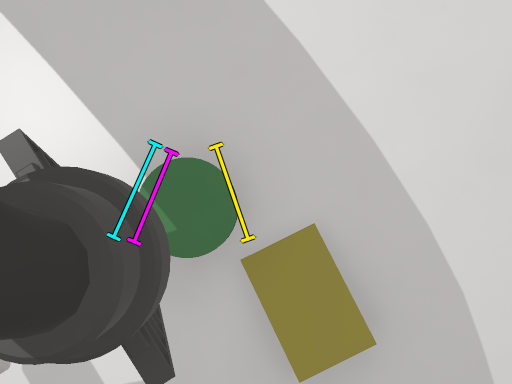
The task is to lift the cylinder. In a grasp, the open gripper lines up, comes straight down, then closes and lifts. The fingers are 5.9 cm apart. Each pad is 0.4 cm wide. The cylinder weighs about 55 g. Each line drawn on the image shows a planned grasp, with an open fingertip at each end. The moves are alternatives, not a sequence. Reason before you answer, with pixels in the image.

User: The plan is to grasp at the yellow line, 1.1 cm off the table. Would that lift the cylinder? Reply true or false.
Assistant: Open fingertips: (216, 146) and (248, 238)
Way in: clear.
The fingers overlap it by 1.2 cm from their tips.
They meet a corner or a slope.
That's too steep for friction to hold.
Answer: false

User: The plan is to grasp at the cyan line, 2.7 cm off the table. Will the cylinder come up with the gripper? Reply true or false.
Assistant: Open fingertips: (113, 237) and (155, 144)
Way in: clear.
Between the pads: nothing. They close 0.5 cm short of it.
Answer: false
